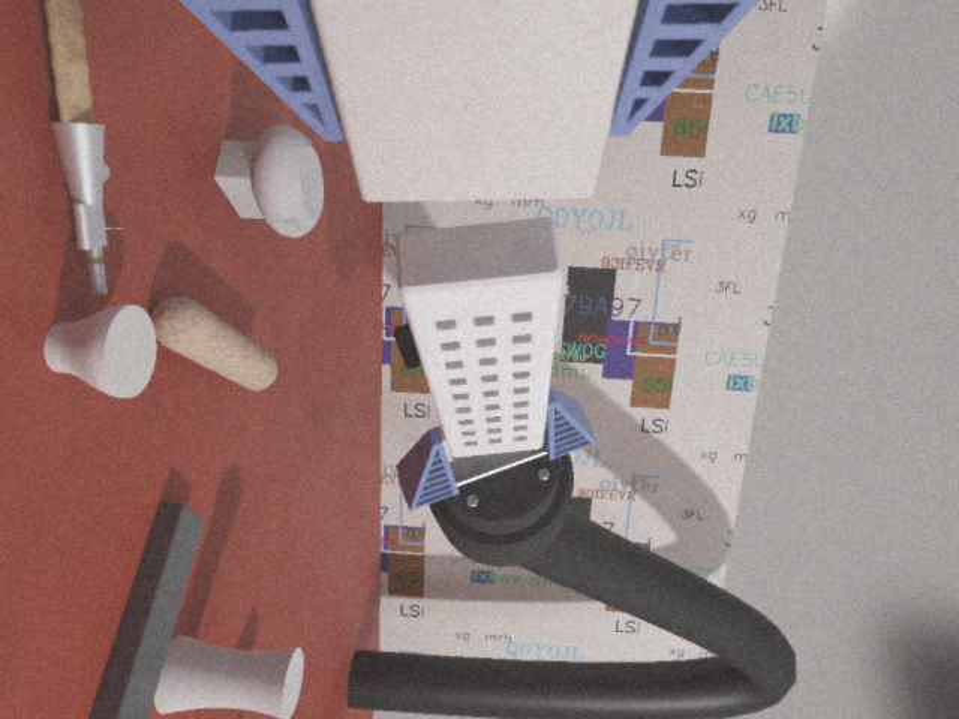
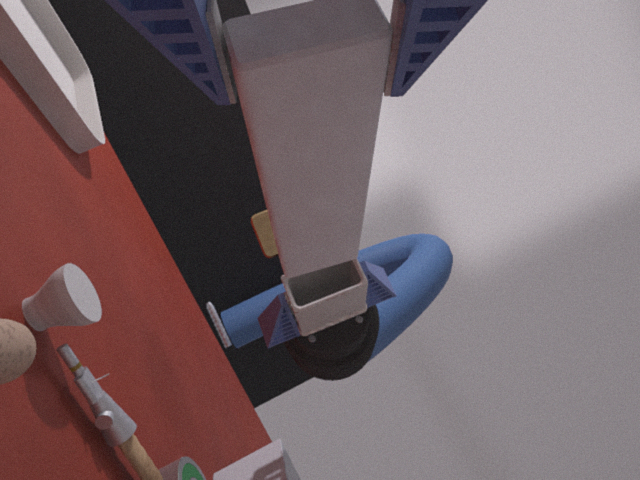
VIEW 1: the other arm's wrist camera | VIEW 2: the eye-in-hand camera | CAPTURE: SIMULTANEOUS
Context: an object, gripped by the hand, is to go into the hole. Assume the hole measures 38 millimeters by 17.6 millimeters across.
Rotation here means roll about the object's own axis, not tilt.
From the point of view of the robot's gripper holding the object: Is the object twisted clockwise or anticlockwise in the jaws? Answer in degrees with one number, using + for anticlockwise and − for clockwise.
14.6

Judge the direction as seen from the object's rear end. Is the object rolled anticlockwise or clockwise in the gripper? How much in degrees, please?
anticlockwise, 14.6°
